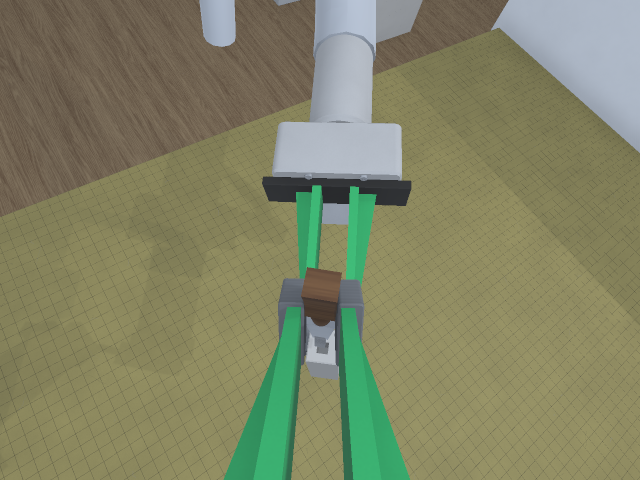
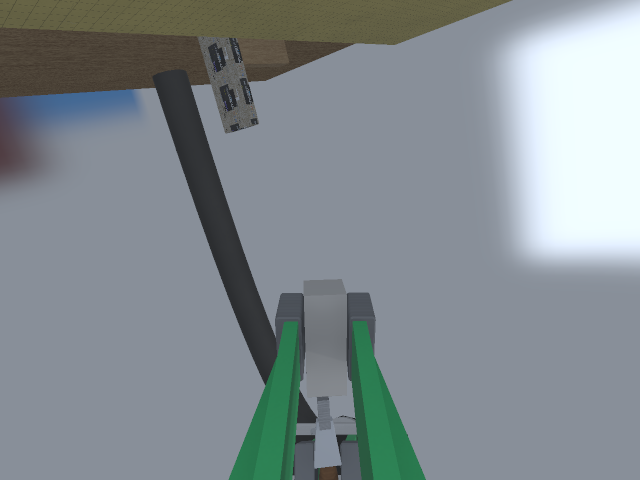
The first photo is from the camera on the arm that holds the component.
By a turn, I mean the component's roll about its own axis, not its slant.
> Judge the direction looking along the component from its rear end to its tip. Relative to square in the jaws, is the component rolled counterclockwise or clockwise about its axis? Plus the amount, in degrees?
Clockwise, 9°
